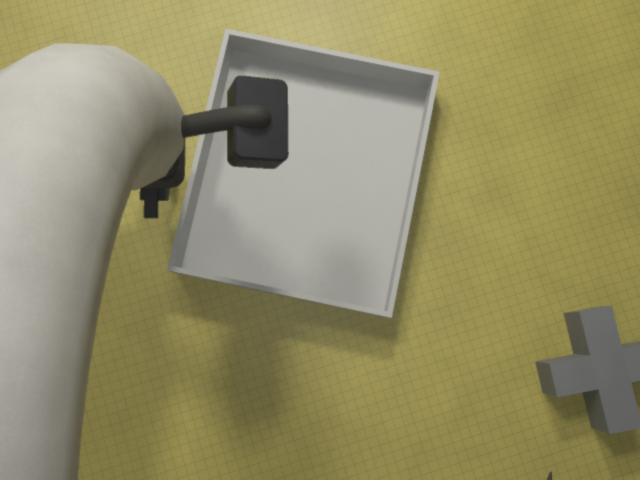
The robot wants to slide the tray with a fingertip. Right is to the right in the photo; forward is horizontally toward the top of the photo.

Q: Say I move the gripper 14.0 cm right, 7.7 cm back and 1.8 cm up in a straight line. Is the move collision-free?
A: No
